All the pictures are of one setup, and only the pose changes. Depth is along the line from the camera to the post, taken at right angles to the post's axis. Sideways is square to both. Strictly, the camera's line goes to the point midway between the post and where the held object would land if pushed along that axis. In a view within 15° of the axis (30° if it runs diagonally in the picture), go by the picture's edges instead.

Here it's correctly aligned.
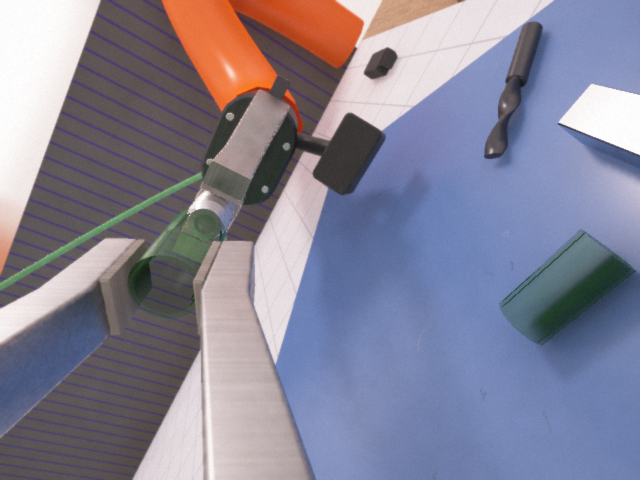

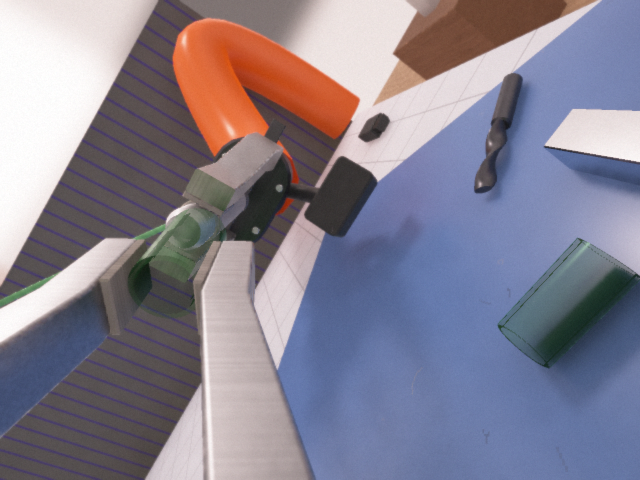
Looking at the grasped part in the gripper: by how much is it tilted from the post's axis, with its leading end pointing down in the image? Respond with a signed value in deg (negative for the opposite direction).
-11

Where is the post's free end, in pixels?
(183, 231)

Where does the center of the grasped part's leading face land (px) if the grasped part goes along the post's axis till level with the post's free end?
(200, 232)

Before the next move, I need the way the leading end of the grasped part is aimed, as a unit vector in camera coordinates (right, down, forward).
[-0.05, -0.40, 0.91]

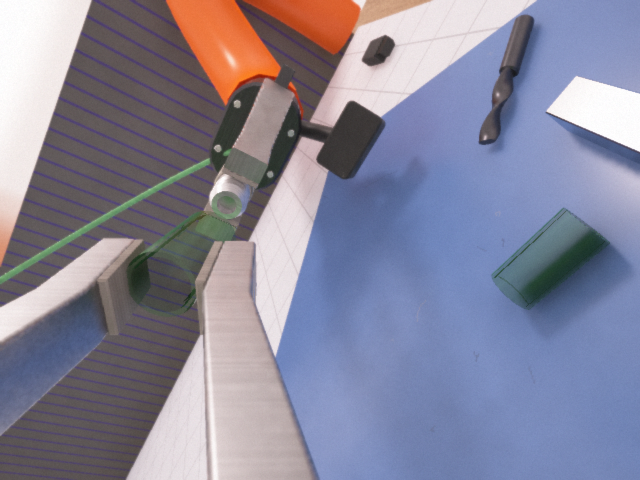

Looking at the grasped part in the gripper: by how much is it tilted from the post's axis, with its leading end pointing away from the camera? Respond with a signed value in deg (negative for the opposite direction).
1

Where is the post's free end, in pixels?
(226, 205)

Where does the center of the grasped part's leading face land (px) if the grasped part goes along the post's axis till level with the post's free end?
(221, 210)

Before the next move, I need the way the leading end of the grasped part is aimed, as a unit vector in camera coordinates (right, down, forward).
[0.08, -0.36, 0.93]

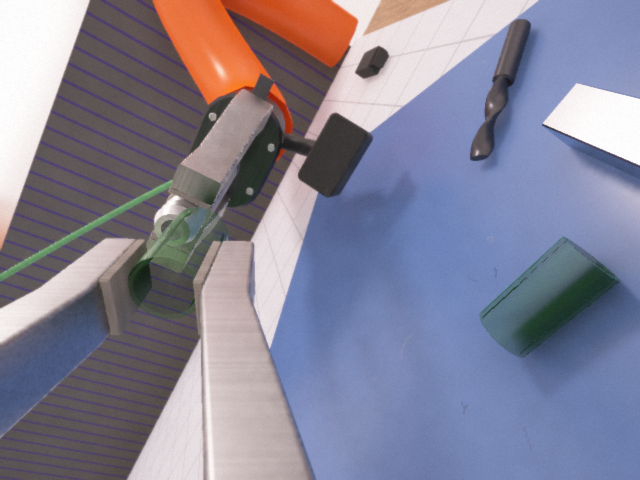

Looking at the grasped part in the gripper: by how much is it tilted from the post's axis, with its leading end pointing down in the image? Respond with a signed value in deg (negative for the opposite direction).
-1

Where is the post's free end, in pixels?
(172, 230)

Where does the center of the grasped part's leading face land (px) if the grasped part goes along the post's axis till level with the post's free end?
(202, 229)

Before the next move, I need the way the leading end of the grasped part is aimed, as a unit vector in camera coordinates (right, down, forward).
[-0.02, -0.43, 0.90]

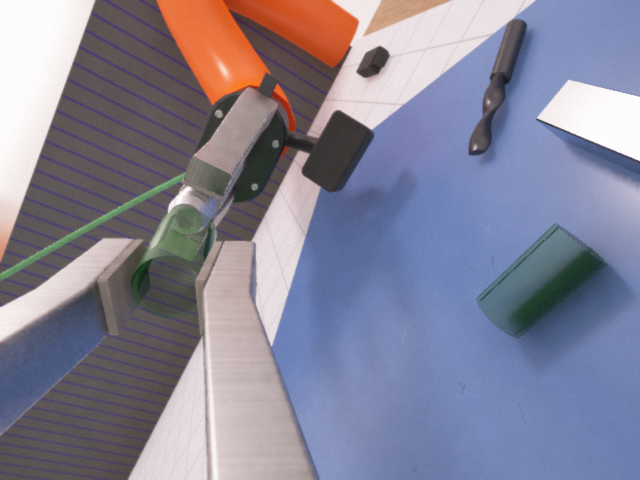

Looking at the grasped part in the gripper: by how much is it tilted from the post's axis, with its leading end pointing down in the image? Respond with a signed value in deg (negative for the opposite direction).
-1

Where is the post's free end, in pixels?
(185, 219)

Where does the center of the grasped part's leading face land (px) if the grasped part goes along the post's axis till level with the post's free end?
(196, 221)

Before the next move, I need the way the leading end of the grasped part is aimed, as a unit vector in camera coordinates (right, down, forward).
[-0.18, -0.41, 0.89]

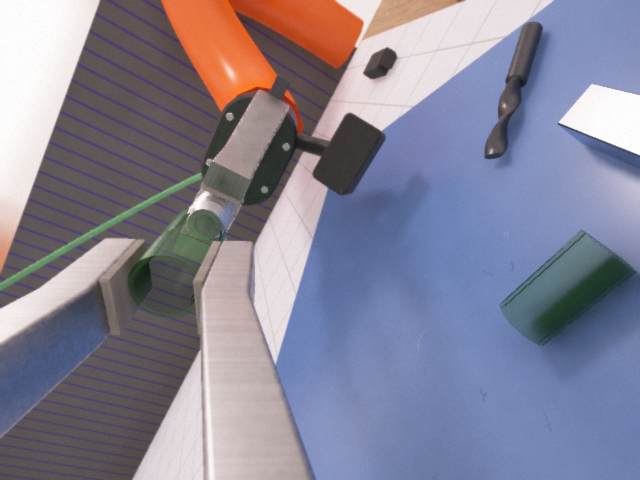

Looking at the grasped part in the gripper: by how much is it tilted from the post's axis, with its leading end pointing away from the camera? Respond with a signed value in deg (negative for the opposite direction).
0

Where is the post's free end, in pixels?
(204, 224)

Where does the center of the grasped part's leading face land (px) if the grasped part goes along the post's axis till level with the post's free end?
(204, 224)

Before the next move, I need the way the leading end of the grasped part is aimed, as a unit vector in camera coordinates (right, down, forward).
[-0.05, -0.40, 0.91]

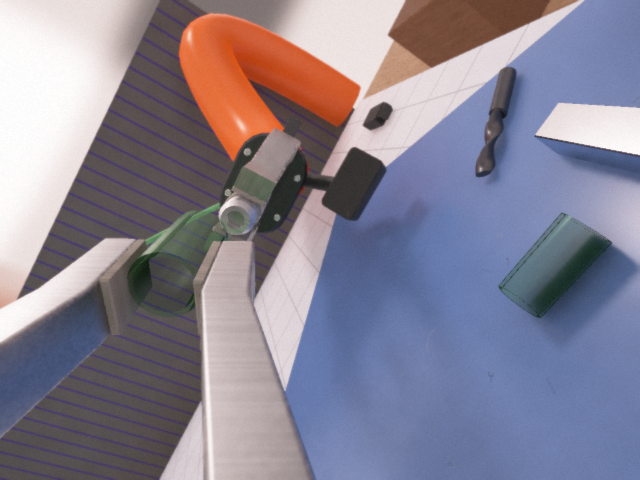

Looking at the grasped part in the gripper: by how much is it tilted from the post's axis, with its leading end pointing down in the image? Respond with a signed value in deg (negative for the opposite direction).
-7

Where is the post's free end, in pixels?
(235, 219)

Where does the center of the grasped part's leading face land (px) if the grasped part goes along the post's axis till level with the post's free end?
(217, 219)

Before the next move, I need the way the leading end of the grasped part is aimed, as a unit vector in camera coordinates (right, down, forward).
[-0.03, -0.36, 0.93]

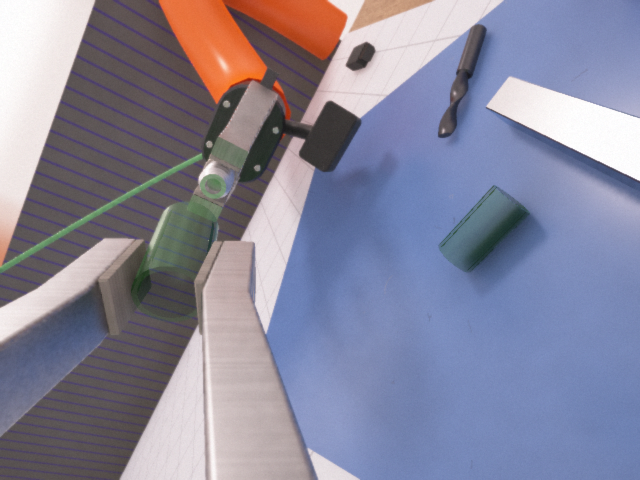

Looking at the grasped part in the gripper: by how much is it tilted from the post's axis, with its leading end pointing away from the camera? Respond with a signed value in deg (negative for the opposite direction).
-4

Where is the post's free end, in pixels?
(213, 186)

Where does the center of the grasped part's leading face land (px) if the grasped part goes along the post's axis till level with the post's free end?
(216, 180)

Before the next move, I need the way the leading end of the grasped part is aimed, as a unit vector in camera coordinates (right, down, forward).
[-0.14, -0.54, 0.83]
